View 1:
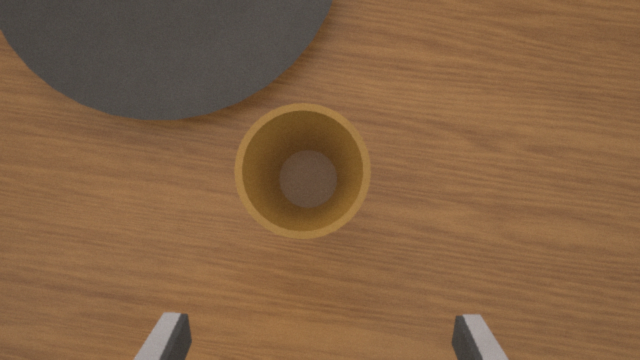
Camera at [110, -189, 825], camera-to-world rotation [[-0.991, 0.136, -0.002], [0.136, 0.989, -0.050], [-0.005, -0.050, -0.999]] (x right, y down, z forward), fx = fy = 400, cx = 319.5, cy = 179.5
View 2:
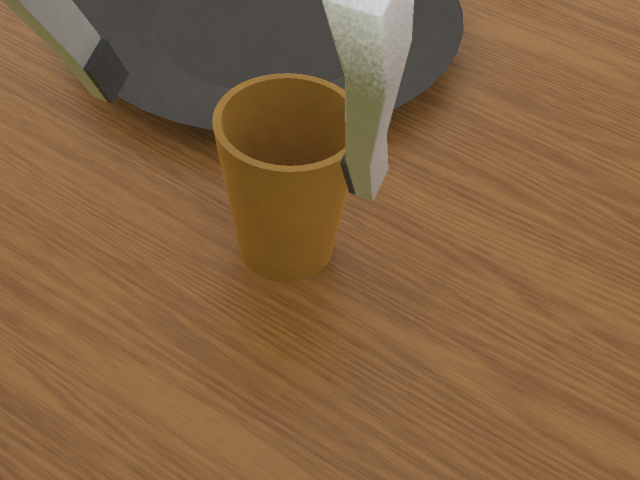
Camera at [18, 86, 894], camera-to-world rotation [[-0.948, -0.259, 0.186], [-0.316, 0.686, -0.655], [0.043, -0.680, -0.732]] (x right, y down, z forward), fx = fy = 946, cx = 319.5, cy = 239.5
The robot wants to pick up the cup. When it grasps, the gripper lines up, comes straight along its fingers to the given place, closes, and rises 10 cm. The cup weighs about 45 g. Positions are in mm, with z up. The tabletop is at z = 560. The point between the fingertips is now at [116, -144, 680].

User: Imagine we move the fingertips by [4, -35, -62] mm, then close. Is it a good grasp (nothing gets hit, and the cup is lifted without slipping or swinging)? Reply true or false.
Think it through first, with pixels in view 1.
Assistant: Open fingertips: [214, 222] and [395, 223]
Their height above the table: 58 mm
Way in: clear.
The fingers overlap it by 21 mm from their tips.
They meet a corner or a slope.
That's too steep for friction to hold.
Answer: false
